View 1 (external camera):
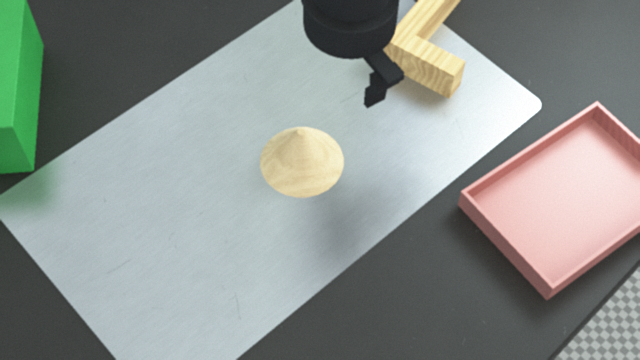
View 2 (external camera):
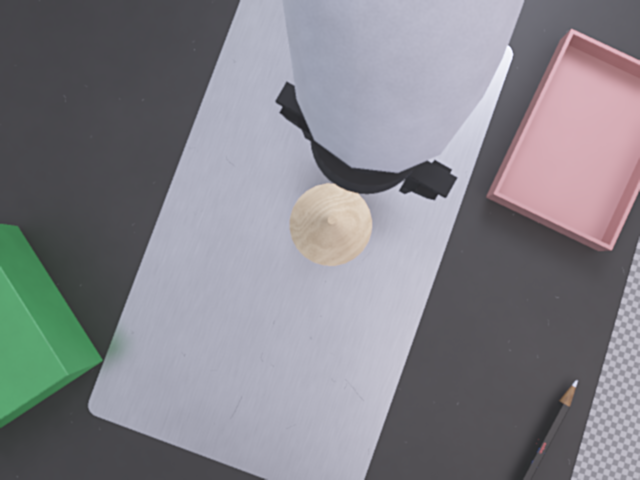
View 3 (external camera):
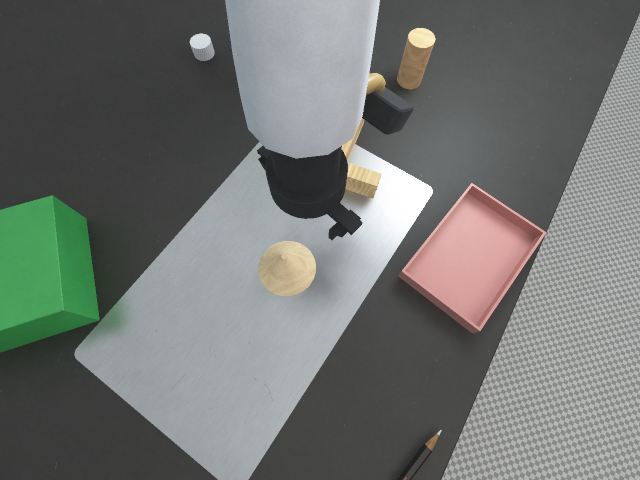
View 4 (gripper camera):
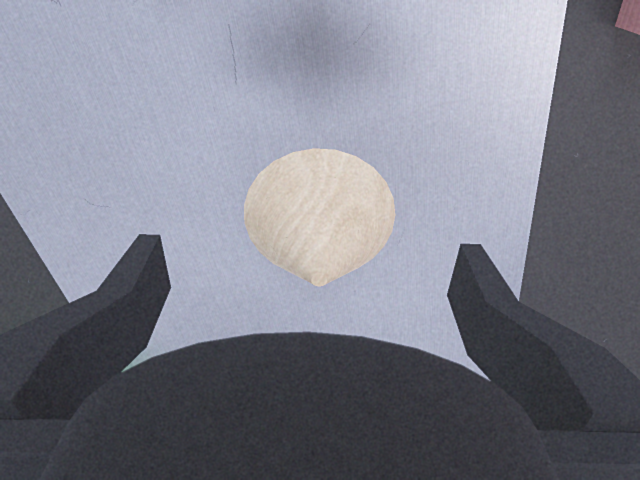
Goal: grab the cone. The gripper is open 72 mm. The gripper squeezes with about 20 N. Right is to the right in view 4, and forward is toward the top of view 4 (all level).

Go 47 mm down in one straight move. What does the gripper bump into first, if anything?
Nothing
